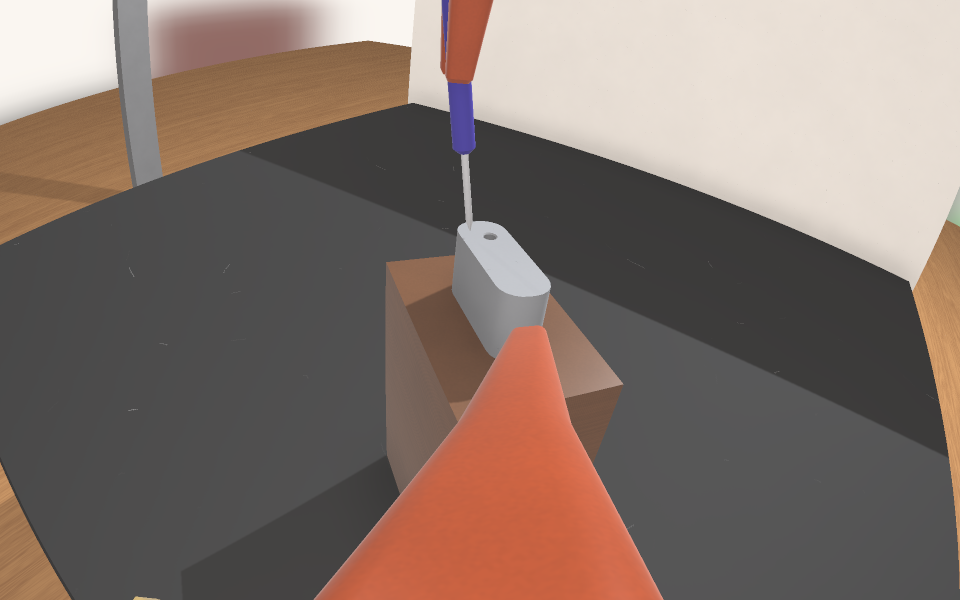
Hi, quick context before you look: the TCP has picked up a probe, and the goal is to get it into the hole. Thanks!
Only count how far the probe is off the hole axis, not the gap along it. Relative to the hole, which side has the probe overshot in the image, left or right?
Left

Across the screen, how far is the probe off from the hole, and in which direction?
7 mm to the left

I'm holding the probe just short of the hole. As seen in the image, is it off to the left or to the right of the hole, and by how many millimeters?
To the left, 7 mm

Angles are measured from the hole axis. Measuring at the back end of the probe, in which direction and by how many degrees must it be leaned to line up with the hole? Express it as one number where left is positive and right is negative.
-9°

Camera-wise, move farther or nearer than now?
Farther
